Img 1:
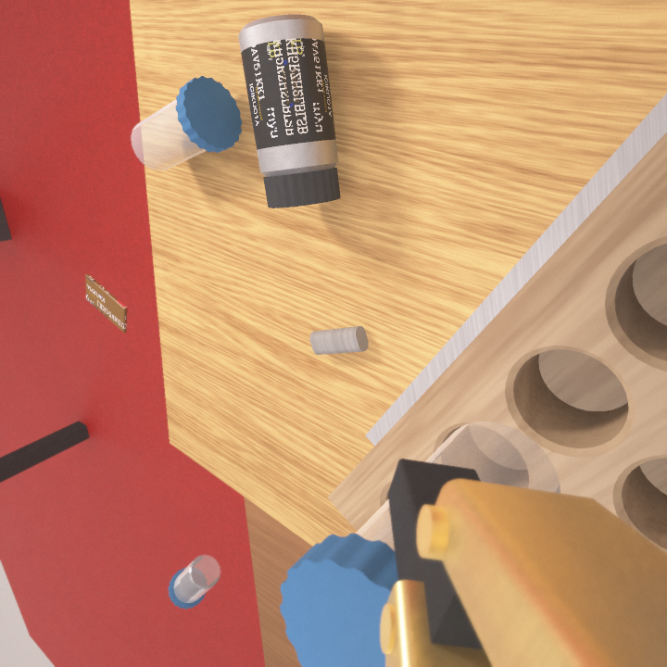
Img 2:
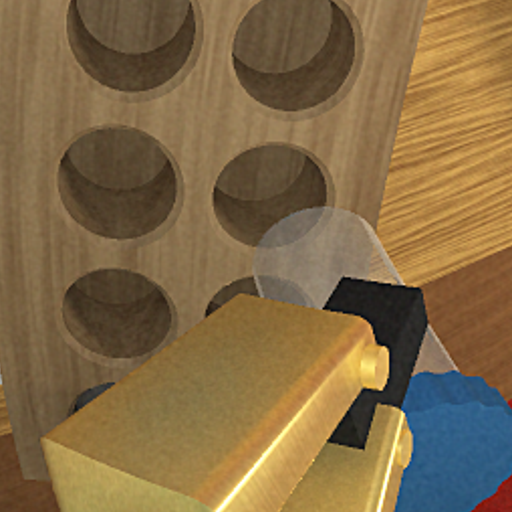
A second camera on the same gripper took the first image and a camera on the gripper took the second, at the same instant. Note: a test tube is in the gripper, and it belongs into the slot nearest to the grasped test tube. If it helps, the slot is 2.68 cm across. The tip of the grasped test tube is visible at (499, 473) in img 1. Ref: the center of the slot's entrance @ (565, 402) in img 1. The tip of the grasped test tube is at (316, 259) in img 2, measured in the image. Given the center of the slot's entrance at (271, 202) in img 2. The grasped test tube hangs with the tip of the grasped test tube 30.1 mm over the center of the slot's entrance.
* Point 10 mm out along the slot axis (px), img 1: (553, 421)
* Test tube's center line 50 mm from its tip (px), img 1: (370, 652)
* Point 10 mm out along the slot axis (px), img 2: (281, 227)
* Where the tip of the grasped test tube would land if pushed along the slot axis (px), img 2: (282, 179)
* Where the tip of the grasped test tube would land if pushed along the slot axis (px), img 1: (543, 411)
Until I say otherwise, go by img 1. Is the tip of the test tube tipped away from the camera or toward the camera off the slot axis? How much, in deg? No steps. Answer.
Away, 2.5°
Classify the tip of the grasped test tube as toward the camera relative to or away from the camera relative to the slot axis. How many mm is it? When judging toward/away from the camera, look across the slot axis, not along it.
Away, 5.4 mm
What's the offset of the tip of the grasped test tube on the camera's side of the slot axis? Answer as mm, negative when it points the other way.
-5.4
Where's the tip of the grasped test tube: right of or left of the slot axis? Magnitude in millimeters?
Left, 3.0 mm
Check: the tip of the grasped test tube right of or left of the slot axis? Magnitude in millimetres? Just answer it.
Left, 3.0 mm
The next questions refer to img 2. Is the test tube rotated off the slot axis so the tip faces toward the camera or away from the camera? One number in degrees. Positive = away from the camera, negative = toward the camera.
-2.5
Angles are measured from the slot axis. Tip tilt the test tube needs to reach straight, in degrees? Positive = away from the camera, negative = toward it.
+2.5°
